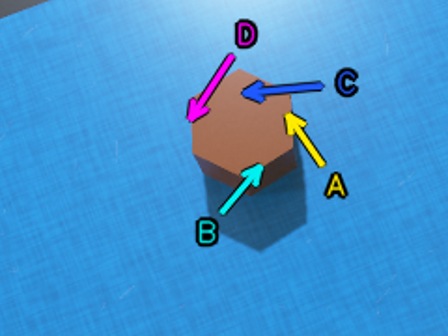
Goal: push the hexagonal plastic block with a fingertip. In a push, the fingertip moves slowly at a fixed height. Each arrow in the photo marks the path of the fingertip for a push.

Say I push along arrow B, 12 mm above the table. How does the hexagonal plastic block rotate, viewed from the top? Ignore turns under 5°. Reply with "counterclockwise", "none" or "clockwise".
counterclockwise
